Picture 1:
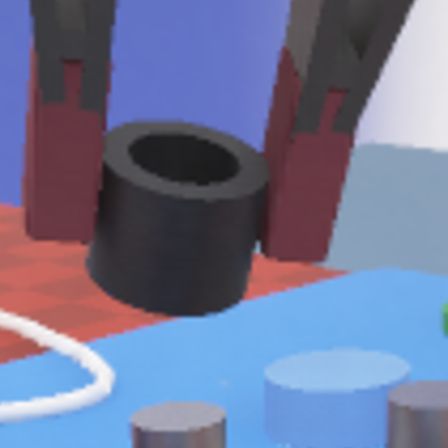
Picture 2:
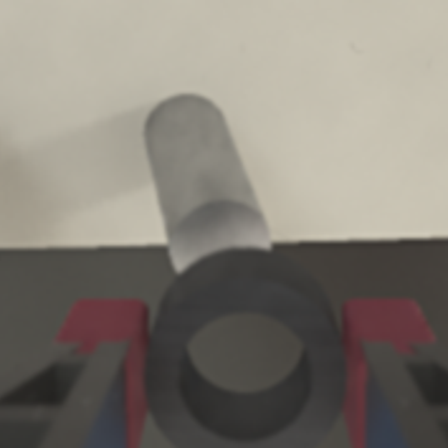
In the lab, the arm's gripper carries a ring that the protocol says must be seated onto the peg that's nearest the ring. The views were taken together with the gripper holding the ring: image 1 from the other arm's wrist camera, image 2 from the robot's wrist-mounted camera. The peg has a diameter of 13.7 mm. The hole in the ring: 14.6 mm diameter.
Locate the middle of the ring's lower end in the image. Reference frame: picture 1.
(166, 276)
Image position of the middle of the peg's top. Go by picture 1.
(177, 415)
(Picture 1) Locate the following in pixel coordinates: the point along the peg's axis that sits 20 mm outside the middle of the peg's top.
(169, 266)
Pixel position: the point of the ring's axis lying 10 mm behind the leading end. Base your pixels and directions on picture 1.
(177, 202)
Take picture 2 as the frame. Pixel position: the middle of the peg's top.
(220, 245)
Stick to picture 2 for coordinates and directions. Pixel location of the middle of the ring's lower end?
(245, 335)
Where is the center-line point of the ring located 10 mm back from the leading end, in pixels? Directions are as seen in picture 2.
(245, 361)
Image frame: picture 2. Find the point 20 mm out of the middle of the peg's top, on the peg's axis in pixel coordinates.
(246, 326)
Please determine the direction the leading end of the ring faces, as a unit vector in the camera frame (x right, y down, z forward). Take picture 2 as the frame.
[0.00, -0.16, 0.99]
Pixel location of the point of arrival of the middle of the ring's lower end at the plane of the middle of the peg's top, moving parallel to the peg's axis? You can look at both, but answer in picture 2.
(222, 261)
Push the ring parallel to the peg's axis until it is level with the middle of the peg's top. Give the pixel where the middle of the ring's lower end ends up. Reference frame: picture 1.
(174, 411)
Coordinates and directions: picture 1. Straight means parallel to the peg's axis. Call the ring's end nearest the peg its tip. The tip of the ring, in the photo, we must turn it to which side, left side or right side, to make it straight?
right
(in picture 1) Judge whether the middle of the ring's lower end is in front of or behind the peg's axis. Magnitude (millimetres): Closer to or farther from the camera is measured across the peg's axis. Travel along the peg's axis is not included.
2.3 mm behind
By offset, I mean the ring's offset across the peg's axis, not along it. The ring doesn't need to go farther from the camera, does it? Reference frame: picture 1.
No, it doesn't.
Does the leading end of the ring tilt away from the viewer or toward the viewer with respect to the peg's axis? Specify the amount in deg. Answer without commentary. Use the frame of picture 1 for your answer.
15° away
